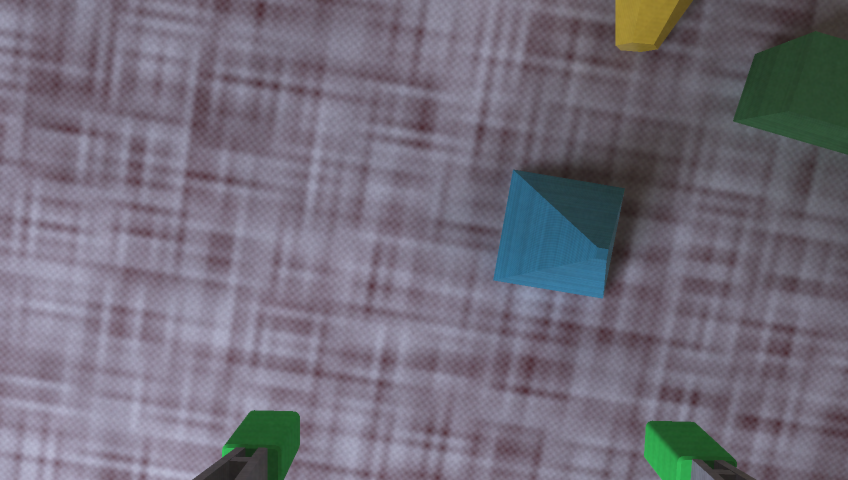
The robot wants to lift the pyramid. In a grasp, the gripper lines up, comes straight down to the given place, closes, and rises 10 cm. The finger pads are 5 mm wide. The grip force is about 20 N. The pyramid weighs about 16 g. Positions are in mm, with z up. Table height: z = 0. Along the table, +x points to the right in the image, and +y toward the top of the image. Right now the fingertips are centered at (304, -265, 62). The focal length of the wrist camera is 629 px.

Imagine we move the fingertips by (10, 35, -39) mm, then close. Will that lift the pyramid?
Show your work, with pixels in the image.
Open fingertips: (368, 237) and (636, 244)
Their height above the table: 23 mm
Way in: clear.
The fingers overlap it by 23 mm from their tips.
Width at the pads: 17 mm
Once gripped, the pads press on it about 20° from head-on.
Weight: about 16 g
Center of mass: (567, 238), 0 mm horizontally from the middle of where it's gripped
The pads can hold that.
Answer: Yes.

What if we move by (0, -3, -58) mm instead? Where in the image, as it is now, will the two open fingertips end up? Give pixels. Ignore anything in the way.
(341, 360) and (576, 366)
